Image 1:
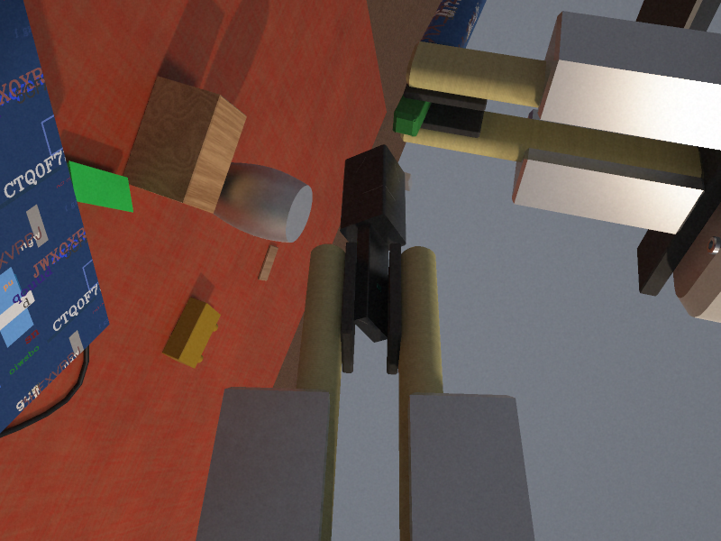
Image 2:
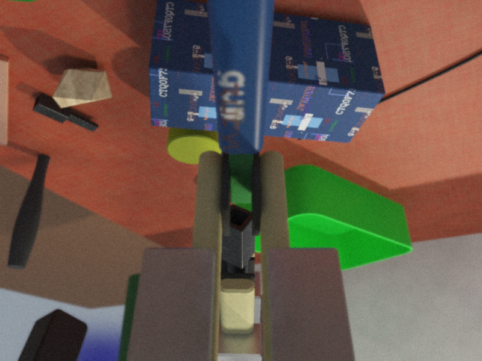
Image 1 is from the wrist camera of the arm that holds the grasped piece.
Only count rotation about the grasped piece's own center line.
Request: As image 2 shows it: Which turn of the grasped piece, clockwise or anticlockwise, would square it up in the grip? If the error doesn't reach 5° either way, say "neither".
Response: anticlockwise
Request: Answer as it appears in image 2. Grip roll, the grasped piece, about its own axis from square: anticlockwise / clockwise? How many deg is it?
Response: clockwise, 29.1°
